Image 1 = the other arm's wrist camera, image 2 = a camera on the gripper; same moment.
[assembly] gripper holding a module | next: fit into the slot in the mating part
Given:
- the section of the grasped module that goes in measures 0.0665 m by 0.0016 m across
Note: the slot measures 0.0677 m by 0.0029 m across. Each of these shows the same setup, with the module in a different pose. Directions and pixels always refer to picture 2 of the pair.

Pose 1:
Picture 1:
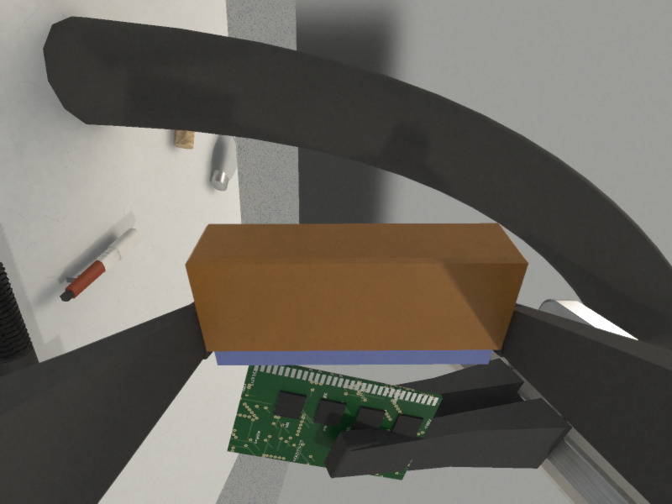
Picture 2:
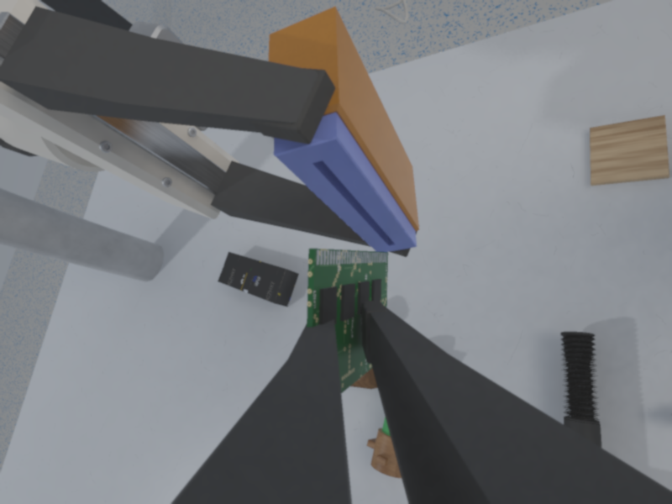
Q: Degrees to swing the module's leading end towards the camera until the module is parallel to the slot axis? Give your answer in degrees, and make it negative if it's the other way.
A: -19
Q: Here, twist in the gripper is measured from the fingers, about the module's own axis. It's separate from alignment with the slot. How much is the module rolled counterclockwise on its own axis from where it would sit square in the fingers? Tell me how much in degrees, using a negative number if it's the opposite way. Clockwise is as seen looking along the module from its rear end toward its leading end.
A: 24
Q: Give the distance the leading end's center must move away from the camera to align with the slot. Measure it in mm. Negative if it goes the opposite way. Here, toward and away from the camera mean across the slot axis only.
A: -1.3
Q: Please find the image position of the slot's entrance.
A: (363, 213)
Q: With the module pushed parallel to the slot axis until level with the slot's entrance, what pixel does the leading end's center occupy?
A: (356, 215)
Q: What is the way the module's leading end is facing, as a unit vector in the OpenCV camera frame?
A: [0.03, -1.00, 0.00]

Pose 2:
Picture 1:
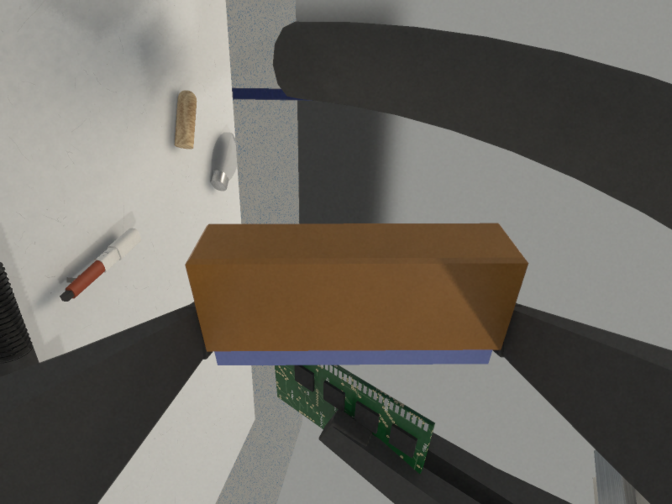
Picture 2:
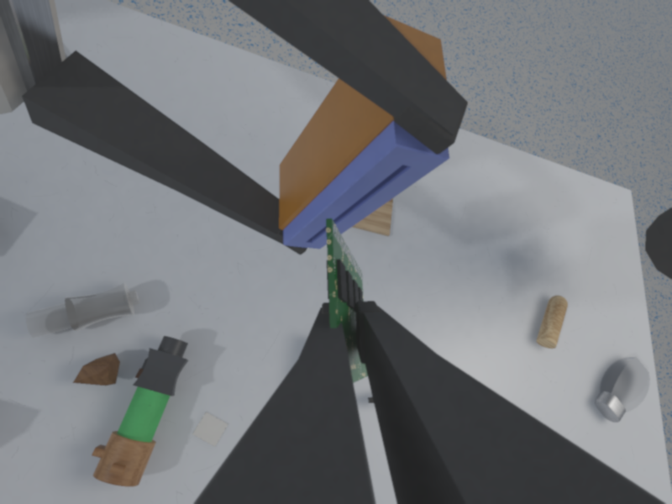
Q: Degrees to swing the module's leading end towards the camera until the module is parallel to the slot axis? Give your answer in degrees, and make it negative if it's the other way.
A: -2
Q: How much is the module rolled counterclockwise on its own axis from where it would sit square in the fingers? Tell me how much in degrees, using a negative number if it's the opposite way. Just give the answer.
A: 11
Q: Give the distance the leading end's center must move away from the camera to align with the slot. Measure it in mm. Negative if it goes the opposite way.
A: -2.6
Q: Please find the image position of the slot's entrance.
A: (347, 212)
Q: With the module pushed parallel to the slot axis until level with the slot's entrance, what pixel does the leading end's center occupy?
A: (346, 215)
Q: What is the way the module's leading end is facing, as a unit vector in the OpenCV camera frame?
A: [-0.04, -0.96, 0.26]

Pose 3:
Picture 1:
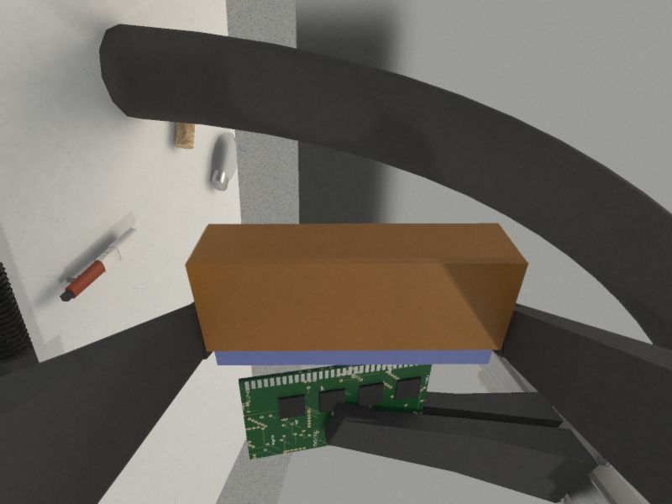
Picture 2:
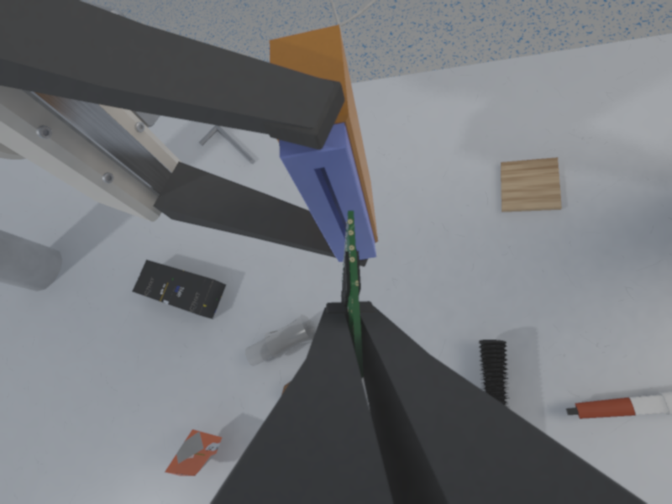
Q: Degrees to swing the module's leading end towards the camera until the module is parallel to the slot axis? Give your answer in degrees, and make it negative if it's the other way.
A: -2
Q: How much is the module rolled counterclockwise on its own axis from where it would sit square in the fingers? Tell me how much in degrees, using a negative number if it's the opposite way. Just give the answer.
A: 0
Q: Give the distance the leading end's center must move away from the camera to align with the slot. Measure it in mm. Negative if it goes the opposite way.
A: -3.6
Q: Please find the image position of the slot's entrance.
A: (341, 221)
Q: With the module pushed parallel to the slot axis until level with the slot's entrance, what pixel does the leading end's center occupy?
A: (343, 225)
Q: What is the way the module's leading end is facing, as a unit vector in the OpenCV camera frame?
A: [-0.04, -0.94, 0.33]
